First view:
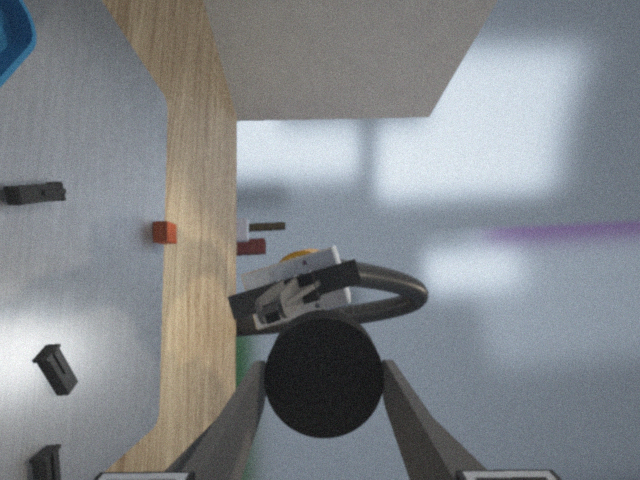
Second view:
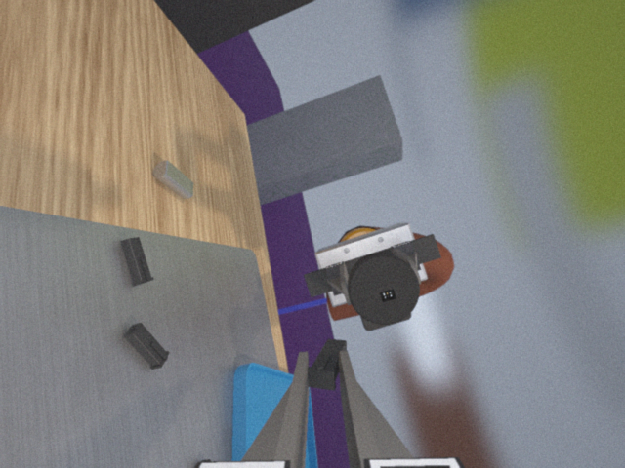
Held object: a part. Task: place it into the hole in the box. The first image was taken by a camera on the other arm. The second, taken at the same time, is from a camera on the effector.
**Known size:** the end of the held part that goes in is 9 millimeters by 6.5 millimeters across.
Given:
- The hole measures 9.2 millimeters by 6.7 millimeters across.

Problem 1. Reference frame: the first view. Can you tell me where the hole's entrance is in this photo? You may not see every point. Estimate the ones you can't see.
(327, 351)
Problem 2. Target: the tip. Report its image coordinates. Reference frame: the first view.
(272, 317)
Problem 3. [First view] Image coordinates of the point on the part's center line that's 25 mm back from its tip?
(271, 308)
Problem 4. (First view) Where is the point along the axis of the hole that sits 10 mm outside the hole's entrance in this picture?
(326, 343)
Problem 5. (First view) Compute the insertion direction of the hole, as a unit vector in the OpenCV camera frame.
[-0.01, 0.00, -1.00]
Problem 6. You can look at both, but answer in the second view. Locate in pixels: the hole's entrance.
(387, 295)
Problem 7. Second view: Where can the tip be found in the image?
(337, 346)
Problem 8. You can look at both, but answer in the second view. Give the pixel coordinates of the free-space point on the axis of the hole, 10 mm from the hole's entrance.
(390, 299)
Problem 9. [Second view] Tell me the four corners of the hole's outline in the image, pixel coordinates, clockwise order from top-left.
(379, 292), (393, 288), (396, 298), (382, 302)
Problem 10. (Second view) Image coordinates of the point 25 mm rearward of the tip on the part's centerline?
(322, 374)
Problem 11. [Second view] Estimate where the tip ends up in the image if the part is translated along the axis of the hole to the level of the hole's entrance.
(339, 311)
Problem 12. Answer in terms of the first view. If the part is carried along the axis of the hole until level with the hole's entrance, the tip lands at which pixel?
(251, 350)
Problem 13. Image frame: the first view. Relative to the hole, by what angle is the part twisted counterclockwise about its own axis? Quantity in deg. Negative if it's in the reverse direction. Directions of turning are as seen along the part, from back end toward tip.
-16
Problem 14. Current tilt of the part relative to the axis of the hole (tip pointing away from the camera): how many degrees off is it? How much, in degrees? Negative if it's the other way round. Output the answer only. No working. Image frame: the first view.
-4
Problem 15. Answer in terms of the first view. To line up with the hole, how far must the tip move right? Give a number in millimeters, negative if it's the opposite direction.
31.0
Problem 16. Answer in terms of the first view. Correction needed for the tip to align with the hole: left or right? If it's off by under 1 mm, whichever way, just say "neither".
Right
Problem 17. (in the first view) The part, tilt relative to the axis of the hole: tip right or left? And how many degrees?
Right, 11°
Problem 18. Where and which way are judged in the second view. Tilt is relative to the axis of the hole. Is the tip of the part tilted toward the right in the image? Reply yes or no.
yes
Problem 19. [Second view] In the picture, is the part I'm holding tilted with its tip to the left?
No
